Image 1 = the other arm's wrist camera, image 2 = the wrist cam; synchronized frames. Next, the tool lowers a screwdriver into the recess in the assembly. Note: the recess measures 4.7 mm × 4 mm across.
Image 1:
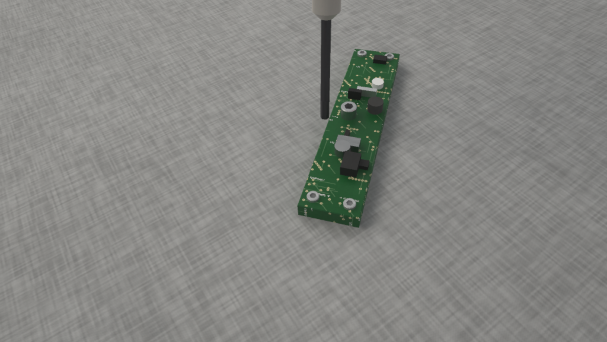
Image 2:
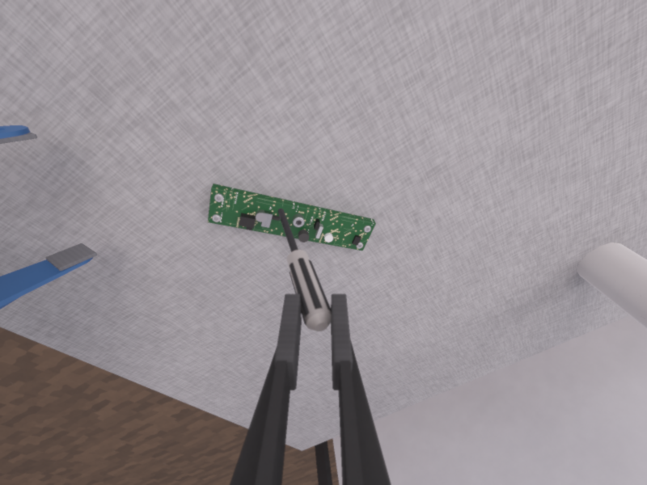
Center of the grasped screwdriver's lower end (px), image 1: x=324, y=117
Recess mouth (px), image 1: x=348, y=106
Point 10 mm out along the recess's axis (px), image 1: x=349, y=90
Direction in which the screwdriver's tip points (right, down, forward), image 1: [0.02, 0.76, 0.65]
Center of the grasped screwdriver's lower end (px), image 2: x=280, y=210
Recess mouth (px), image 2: x=298, y=222
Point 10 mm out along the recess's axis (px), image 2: x=299, y=230
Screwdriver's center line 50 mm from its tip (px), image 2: x=297, y=258
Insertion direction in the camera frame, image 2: [-0.13, -0.58, 0.80]
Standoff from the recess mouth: 0.38 cm
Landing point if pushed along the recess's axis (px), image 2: x=280, y=207
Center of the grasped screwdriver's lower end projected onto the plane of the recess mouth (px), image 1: x=324, y=123
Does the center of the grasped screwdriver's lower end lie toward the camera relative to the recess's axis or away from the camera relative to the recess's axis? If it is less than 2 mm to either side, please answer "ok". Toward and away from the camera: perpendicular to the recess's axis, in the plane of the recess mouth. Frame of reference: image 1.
Toward
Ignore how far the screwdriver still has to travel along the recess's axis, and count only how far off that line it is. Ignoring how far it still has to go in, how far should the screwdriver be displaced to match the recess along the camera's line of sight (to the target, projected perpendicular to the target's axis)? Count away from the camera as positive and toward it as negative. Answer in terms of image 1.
+12.7 mm
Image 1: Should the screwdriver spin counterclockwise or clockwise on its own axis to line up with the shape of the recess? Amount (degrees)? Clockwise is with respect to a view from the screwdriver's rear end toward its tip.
Unclear from this view: somewhere between 16 degrees clockwise and 24 degrees counterclockwise. I'd look again from closer, or from another side.
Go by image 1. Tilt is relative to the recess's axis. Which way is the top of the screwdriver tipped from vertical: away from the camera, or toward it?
away
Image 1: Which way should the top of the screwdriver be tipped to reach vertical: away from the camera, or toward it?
toward
